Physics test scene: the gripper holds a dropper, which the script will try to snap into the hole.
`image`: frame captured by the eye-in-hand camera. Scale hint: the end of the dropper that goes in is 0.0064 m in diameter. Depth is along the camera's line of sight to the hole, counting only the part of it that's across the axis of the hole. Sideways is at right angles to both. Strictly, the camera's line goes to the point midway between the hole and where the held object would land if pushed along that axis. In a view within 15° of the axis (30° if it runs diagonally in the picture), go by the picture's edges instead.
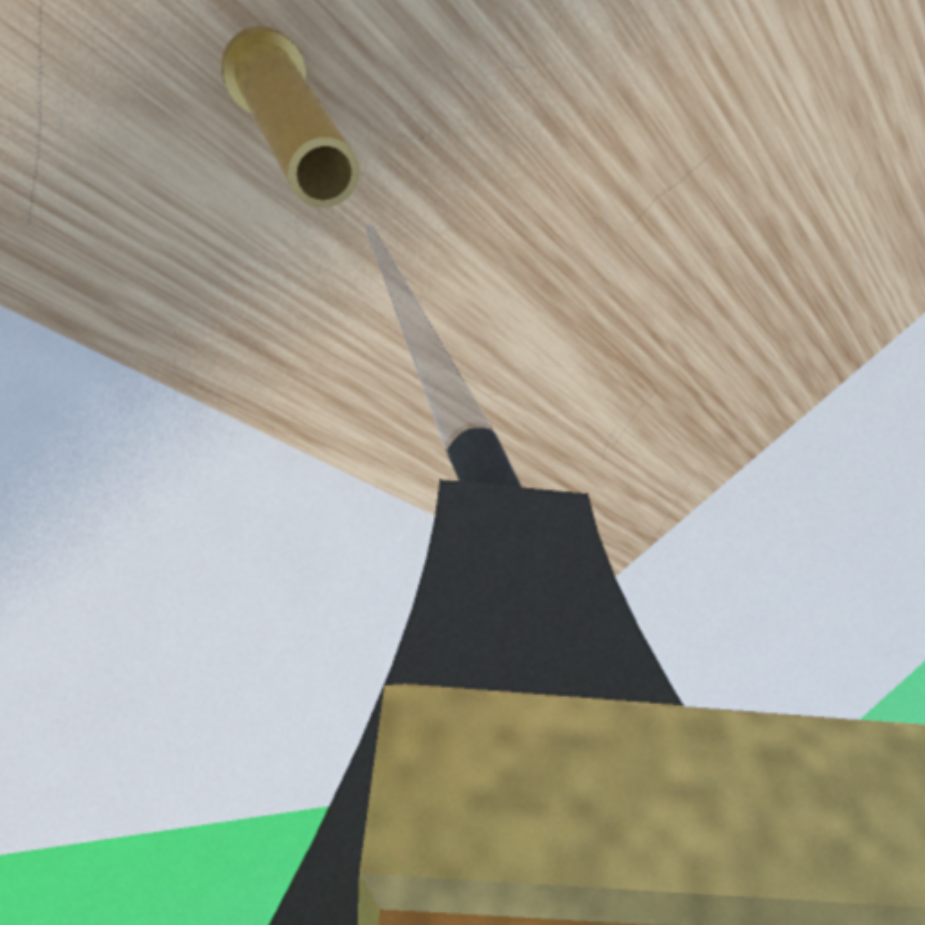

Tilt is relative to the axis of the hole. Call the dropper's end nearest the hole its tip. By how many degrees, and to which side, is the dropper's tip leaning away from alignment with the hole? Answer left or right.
4 degrees, right

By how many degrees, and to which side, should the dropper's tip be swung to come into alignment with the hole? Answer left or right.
4 degrees, left

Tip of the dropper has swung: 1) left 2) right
2

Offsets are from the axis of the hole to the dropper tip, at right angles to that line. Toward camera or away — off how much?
1 mm toward the camera.

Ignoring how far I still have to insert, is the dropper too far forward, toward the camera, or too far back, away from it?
It's too far forward.

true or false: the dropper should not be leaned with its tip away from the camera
false

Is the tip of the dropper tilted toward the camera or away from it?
toward

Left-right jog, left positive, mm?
2 mm

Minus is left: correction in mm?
-2 mm

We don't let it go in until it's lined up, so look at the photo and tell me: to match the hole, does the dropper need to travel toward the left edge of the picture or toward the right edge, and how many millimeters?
Toward the left edge, 2 mm
